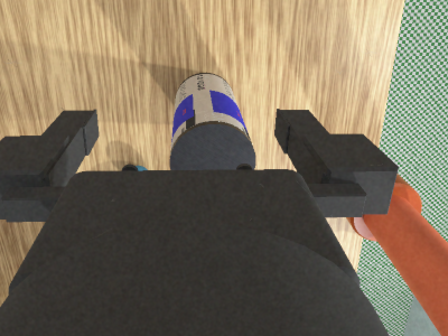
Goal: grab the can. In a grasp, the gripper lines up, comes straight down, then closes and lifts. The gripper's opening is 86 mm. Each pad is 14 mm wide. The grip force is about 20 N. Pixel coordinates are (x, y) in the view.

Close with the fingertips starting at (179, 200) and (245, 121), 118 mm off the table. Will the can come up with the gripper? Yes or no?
Yes
